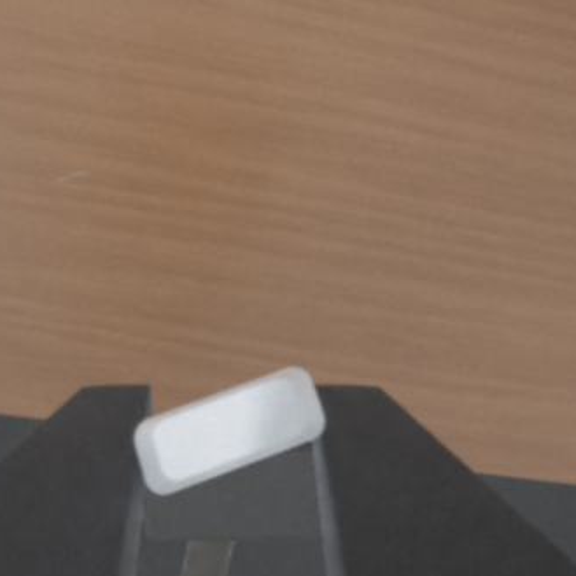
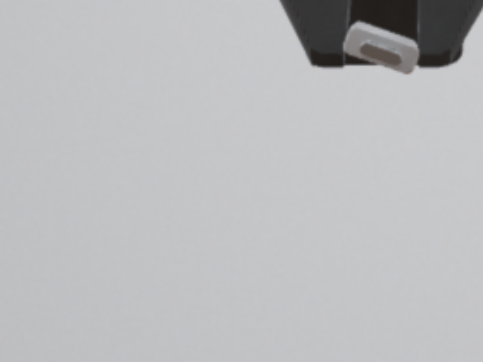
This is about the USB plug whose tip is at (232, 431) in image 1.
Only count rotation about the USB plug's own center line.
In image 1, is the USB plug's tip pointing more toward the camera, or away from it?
Away
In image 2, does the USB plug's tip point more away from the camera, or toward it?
Toward
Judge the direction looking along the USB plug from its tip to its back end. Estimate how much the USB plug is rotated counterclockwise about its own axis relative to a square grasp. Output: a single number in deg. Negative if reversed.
-19
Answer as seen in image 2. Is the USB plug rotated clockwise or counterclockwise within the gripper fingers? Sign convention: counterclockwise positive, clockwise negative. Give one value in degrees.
-19
